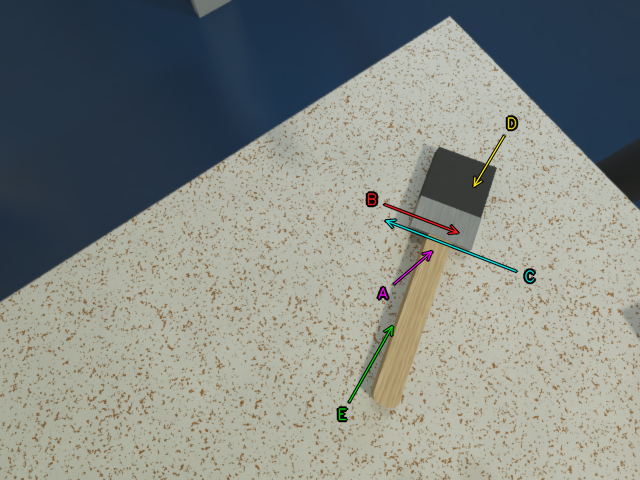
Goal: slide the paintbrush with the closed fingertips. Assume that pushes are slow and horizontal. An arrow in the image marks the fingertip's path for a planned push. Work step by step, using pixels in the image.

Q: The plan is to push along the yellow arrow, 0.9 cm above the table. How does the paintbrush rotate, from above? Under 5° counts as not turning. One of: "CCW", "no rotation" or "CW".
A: Center of mass: (435, 246)
Path: (504, 136) to (474, 186)
Looking along the push, its line passes 0.1 cm left of the center of mass.
That leaves almost no lever to turn it.
Answer: no rotation
